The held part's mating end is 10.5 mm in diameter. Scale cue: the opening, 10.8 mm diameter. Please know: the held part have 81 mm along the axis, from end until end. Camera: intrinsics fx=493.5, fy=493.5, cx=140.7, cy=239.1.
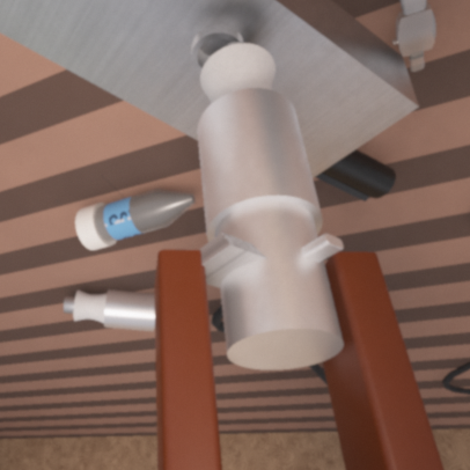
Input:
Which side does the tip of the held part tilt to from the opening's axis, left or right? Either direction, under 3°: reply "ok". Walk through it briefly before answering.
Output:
Tip at (234, 58)
50 mm back along its center line: (259, 208)
If it were straight, that would be at (237, 207)
The difference has a component of 22.2 px right
At about 4.89 px/mm, that's 22.2 / 4.89 = 4.5 mm
Its back end leans asin(4.5 / 50) = 5° that way, so its tip points left
Answer: Left

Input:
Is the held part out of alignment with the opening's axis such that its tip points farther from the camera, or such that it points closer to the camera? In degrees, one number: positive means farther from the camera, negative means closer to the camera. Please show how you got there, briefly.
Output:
If it were straight, the held part would be seen about 36° from end-on
It's seen about 37° from end-on
Its back end leans 37 - 36 = 1° farther from the camera, so its tip points closer to the camera
Answer: -1
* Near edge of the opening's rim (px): (216, 38)
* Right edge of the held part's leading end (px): (253, 55)
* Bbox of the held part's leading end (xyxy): [215, 41, 253, 73]
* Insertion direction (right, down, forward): [0.09, -0.83, 0.55]

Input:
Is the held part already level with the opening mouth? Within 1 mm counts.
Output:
Yes
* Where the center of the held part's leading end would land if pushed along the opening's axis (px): (234, 56)
